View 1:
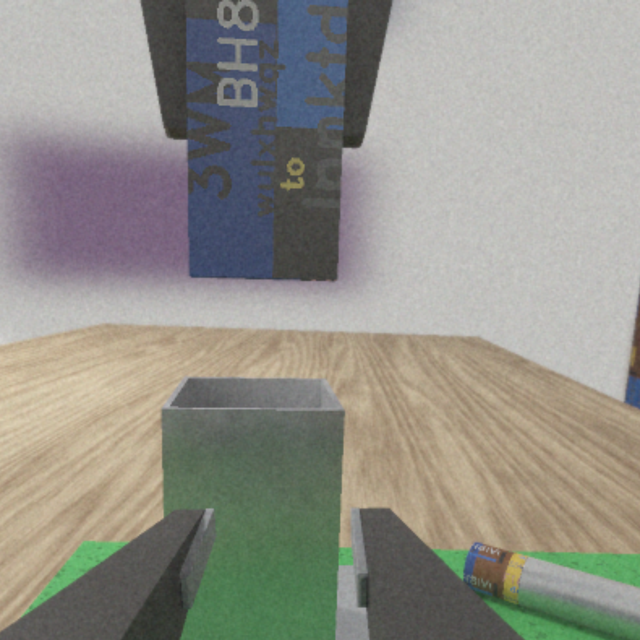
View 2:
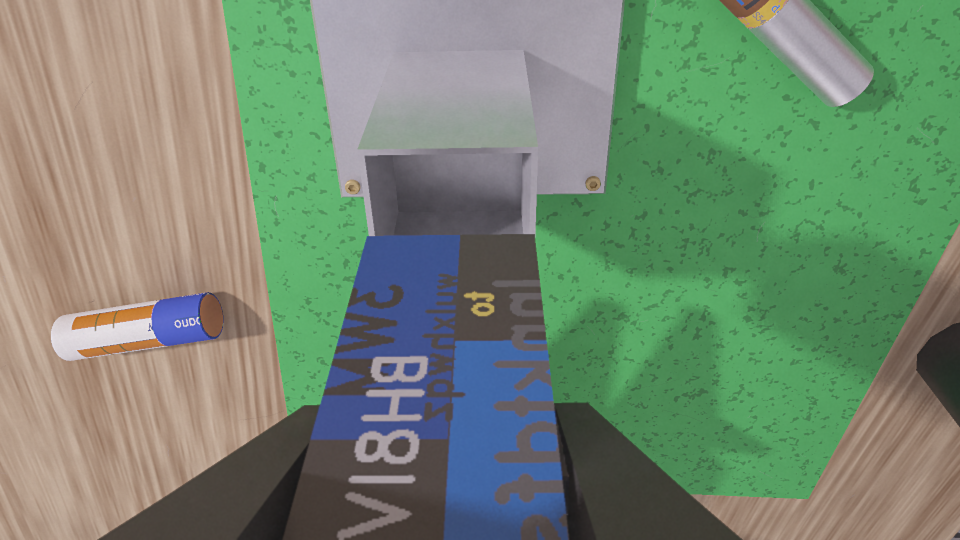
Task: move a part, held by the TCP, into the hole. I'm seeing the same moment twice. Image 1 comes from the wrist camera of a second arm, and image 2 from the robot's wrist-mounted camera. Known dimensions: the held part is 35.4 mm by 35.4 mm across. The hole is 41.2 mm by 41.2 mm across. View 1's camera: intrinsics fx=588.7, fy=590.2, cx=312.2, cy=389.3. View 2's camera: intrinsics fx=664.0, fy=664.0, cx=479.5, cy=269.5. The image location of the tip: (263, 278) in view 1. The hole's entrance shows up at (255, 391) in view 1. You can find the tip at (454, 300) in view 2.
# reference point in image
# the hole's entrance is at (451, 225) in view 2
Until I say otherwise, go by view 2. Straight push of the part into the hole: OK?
Yes. It's lined up and straight, so guide it straight in.

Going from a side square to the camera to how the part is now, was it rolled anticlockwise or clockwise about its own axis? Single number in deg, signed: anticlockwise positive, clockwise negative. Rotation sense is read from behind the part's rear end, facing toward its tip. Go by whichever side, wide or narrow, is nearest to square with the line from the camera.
+5
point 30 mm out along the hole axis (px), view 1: (256, 282)
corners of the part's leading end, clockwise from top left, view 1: (190, 277), (204, 276), (321, 279), (335, 281)
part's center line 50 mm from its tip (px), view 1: (266, 76)
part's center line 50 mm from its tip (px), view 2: (442, 485)
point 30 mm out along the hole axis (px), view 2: (445, 294)
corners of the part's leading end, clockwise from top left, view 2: (369, 236), (532, 234), (528, 356), (386, 357)
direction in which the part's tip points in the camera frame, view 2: [0.01, -0.57, 0.82]
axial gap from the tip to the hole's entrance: 31.0 mm
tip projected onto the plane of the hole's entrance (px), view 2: (458, 228)
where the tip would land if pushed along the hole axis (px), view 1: (262, 392)
